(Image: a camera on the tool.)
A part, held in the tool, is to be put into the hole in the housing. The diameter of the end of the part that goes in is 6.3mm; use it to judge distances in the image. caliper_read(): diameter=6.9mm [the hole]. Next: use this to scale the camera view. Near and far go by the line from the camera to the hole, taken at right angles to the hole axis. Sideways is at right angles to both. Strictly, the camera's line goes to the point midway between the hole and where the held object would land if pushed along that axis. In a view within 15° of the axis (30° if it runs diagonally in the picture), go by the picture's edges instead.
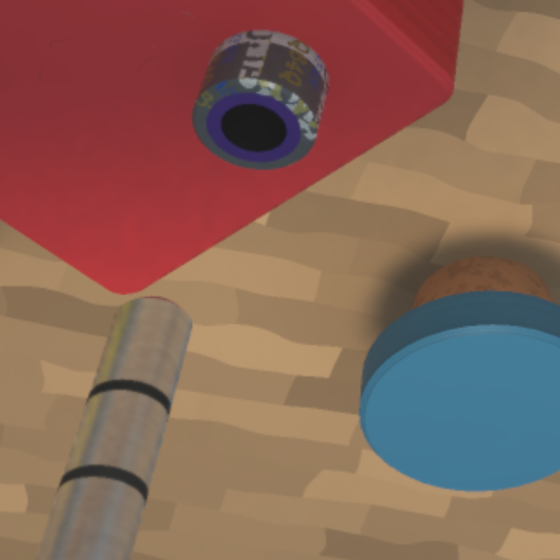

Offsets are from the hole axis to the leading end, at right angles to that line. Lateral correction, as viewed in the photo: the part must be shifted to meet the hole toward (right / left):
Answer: Right
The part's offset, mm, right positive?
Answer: -3.5 mm
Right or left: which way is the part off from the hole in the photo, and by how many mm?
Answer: Left, 3.5 mm
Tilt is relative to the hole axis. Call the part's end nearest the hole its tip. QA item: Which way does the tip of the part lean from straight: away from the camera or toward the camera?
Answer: The tip leans 1.5° toward the camera.
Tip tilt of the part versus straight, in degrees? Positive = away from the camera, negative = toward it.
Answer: -1.5°
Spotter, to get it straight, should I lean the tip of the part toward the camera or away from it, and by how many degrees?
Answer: Away from the camera, 1.5°
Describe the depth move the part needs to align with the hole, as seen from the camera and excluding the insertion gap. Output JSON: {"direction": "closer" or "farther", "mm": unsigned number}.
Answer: {"direction": "farther", "mm": 3.9}
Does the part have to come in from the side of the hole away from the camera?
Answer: No
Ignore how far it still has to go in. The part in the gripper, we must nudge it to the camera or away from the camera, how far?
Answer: Away from the camera, 3.9 mm.
